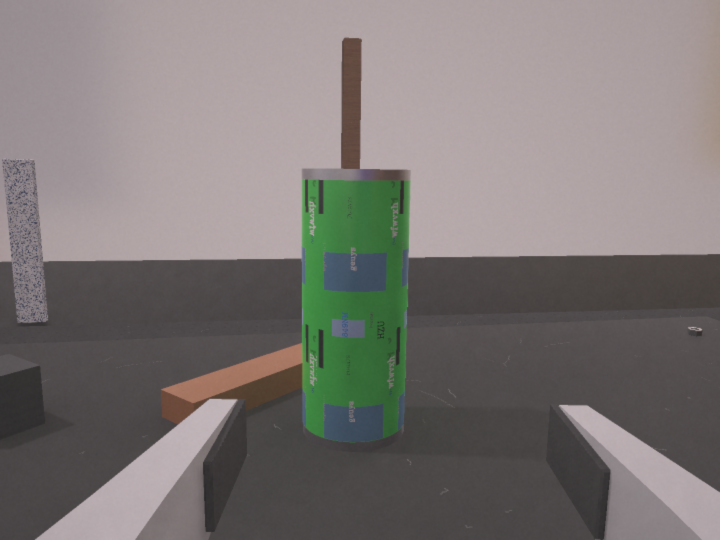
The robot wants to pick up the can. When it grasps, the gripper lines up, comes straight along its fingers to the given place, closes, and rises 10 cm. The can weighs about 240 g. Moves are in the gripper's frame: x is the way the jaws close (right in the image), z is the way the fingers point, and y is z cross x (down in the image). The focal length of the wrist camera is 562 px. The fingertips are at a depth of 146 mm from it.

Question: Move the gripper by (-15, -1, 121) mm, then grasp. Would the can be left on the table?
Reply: Yes
